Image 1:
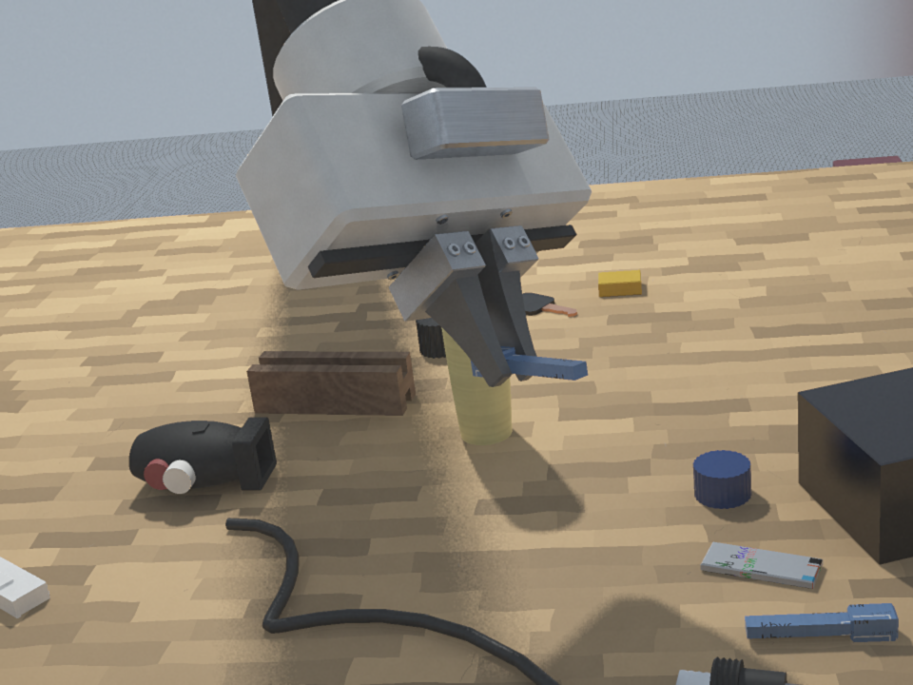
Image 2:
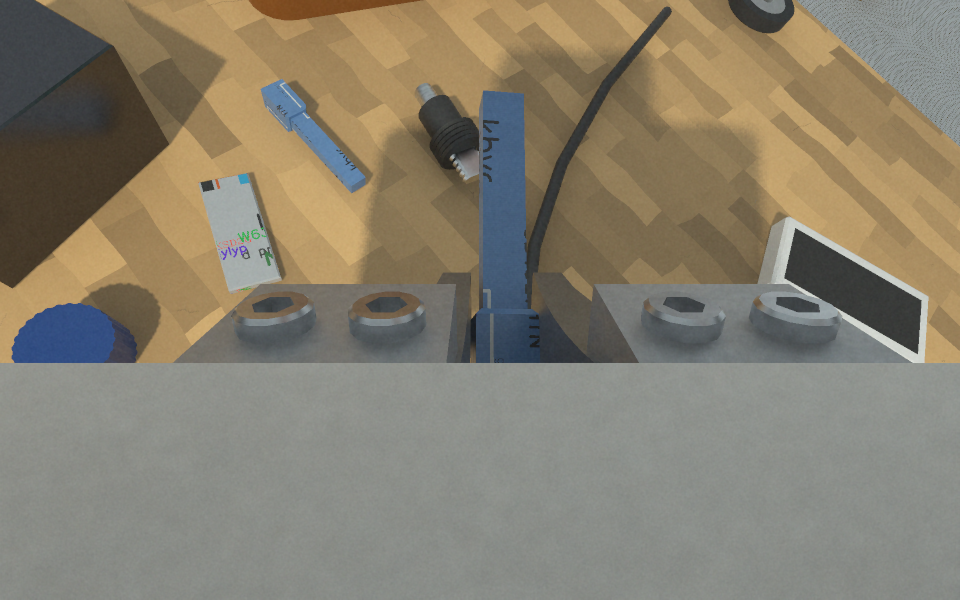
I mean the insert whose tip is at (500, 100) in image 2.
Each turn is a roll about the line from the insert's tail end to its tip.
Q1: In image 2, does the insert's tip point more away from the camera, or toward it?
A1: away
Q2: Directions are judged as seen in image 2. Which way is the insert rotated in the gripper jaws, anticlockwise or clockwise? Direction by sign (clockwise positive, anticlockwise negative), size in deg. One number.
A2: 7
